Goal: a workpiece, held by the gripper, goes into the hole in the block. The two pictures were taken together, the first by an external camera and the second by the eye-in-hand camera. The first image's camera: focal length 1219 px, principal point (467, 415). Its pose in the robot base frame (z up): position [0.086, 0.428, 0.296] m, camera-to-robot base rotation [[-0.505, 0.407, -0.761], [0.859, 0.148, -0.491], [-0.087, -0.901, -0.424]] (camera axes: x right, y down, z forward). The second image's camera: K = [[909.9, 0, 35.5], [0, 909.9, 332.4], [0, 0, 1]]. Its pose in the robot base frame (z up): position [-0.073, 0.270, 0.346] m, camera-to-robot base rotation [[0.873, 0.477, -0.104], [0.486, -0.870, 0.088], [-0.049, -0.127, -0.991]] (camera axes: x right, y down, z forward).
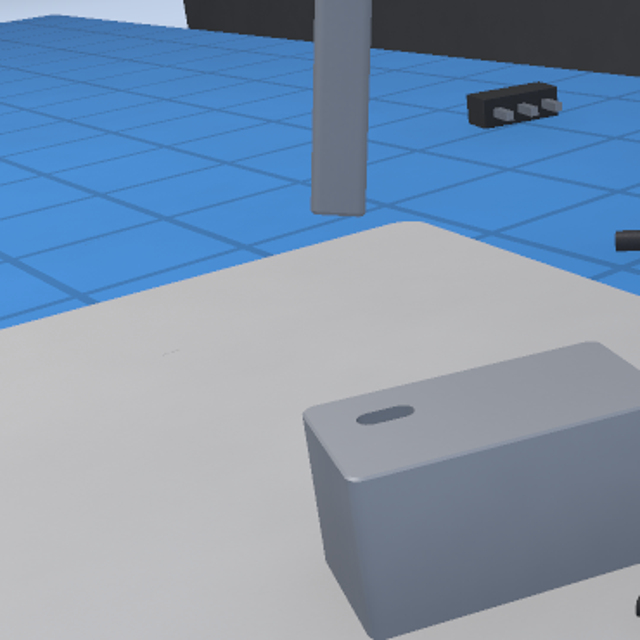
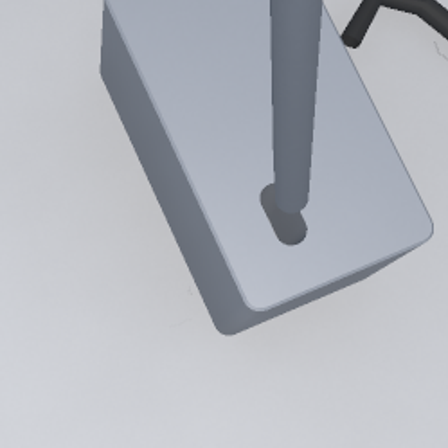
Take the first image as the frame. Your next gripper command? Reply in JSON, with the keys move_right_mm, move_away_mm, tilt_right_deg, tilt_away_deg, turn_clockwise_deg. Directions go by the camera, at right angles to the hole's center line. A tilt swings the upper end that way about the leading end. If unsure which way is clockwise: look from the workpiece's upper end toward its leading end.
{"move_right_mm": 3.5, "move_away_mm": -7.1, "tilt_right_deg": -9, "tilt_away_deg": -11, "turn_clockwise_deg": -23}
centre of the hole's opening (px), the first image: (385, 415)
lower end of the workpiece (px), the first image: (338, 215)
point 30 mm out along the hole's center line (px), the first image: (363, 243)
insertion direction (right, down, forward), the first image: [0.09, 0.90, 0.42]
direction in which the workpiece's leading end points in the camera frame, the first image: [-0.05, 0.97, 0.23]
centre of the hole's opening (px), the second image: (283, 213)
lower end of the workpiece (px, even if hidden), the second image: (290, 178)
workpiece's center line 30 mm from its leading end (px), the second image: (294, 31)
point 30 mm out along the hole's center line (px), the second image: (339, 148)
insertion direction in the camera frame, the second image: [0.05, 0.13, 0.99]
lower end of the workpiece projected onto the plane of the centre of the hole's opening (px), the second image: (240, 243)
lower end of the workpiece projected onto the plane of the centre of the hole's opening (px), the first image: (363, 400)
